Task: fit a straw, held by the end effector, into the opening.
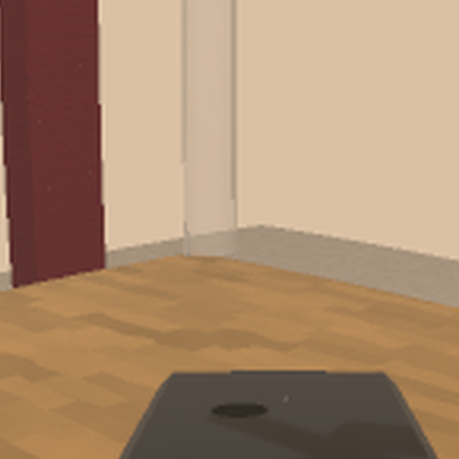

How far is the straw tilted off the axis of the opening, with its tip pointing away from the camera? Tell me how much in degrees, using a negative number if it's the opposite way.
0
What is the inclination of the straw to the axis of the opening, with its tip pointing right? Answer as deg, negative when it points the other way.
0
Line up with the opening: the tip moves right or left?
right
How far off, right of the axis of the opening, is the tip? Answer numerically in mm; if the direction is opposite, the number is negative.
-2.8
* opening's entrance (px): (239, 410)
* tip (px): (210, 254)
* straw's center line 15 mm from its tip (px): (209, 105)
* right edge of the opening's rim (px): (268, 409)
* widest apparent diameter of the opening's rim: 58 px
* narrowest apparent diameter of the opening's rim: 14 px
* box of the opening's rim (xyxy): [210, 403, 268, 417]
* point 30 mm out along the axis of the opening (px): (237, 117)
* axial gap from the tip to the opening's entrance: 16.2 mm
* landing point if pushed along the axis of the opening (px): (212, 411)
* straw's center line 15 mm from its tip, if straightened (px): (208, 105)
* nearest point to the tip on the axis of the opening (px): (238, 253)
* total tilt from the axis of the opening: 0°
